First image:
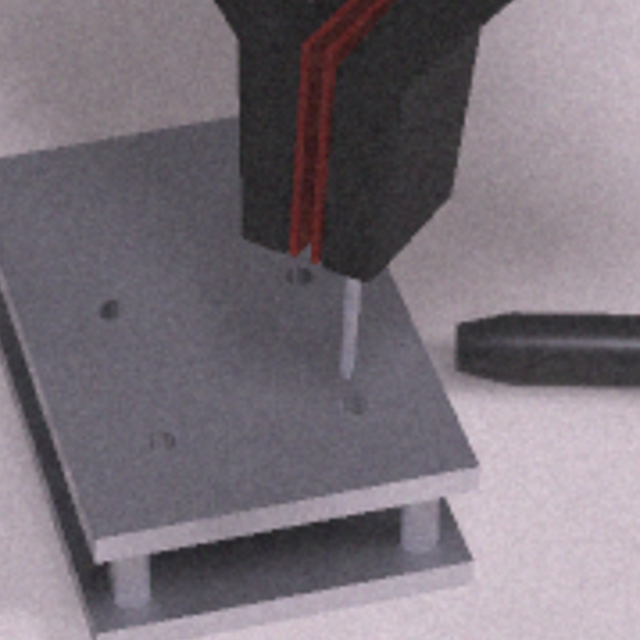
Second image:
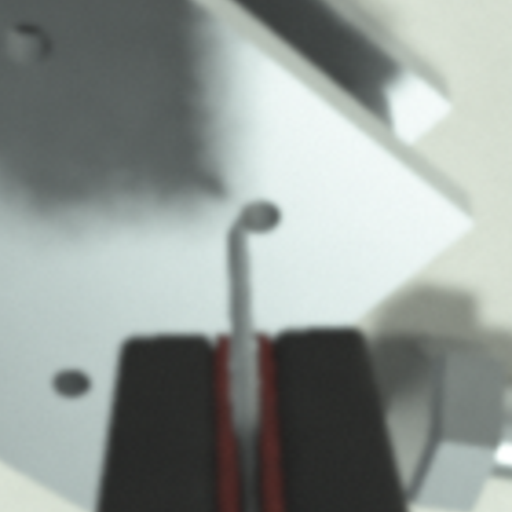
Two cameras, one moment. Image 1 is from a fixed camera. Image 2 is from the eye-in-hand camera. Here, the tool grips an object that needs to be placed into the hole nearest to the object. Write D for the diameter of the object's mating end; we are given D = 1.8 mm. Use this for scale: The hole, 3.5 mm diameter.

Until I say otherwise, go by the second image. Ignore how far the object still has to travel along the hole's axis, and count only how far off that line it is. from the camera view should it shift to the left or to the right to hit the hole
to the right
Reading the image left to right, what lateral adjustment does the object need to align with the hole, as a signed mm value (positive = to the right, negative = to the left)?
+2 mm
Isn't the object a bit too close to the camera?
Yes
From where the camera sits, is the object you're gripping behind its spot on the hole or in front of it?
In front
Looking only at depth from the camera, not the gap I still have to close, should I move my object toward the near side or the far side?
Toward the far side.
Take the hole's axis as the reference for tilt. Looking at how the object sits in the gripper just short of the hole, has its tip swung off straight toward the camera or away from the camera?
Its tip has swung 6° away from the camera.
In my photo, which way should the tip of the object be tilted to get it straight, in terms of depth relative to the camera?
Toward the camera
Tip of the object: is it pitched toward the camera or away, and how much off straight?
Away, 6°
